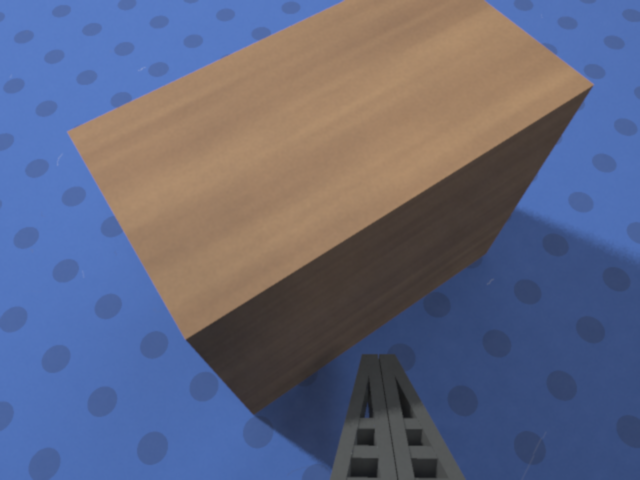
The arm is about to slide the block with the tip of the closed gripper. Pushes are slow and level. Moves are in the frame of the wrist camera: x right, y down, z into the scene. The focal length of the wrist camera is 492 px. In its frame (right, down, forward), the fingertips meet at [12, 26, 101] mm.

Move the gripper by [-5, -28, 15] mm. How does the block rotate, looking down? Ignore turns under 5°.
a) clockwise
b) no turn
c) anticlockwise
b
